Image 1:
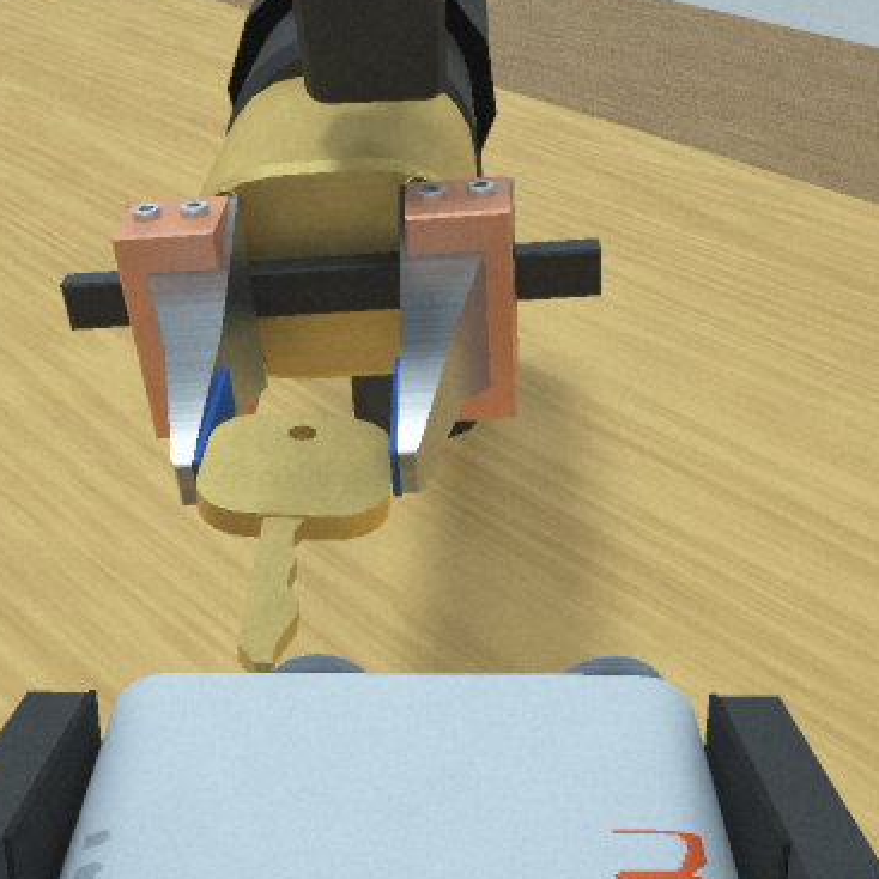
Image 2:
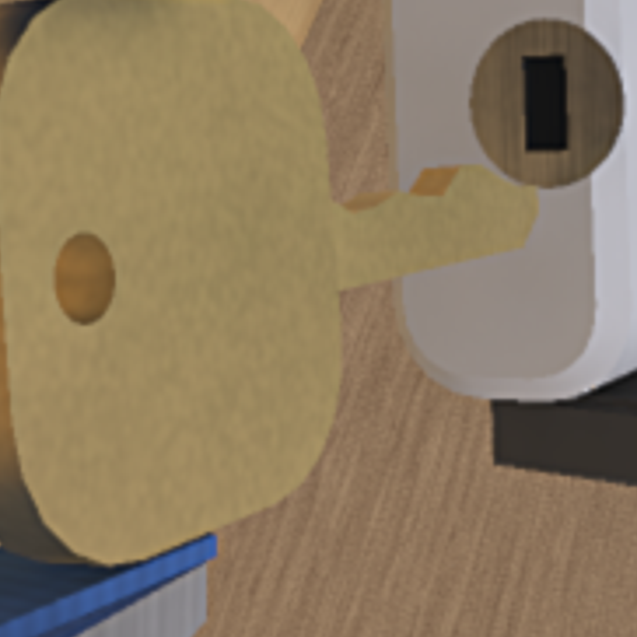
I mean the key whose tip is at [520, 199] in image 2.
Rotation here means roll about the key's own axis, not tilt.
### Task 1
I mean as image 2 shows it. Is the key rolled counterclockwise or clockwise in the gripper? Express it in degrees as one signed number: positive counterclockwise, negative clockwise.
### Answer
7
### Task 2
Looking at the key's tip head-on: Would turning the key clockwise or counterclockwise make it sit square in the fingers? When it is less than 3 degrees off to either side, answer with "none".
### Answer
Counterclockwise
